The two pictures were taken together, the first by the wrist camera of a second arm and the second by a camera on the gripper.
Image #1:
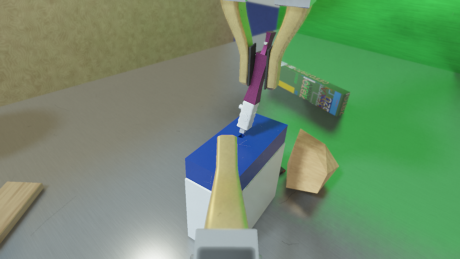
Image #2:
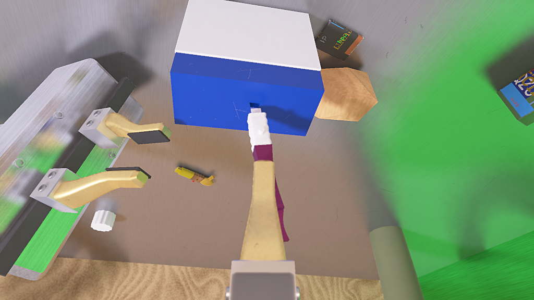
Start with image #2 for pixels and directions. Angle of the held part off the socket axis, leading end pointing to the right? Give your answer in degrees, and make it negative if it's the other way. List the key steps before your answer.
Leading end at [255, 110]
20 mm back along its center line: [260, 142]
If it were straight, that would be at [255, 139]
The difference has a component of 5.4 px to the right
At about 2.08 px/mm, that's 5.4 / 2.08 = 2.6 mm
Its back end leans asin(2.6 / 20) = 7° that way, so its leading end points to the left
=> -7
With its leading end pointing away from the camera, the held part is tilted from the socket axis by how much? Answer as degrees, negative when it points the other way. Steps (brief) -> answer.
If it were straight, the held part would be seen about 44° from end-on
It's seen about 52° from end-on
Its back end leans 52 - 44 = 8° further from the camera, so its leading end points nearer to the camera
=> -8
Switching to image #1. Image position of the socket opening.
[241, 135]
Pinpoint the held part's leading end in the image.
[242, 132]
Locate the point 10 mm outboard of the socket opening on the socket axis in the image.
[242, 123]
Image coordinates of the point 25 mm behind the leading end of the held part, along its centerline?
[252, 99]
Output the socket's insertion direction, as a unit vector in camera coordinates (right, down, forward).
[-0.05, 0.83, 0.55]
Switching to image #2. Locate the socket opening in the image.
[254, 105]
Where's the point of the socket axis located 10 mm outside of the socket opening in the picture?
[254, 119]
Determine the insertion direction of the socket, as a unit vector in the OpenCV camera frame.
[-0.03, -0.78, 0.63]
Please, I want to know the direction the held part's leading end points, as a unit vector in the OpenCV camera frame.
[-0.16, -0.85, 0.51]
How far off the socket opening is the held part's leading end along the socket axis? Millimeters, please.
3.1 mm
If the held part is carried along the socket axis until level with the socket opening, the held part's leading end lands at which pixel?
[255, 106]
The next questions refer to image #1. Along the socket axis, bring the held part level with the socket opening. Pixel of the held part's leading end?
[242, 135]
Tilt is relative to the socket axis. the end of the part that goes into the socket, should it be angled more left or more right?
right
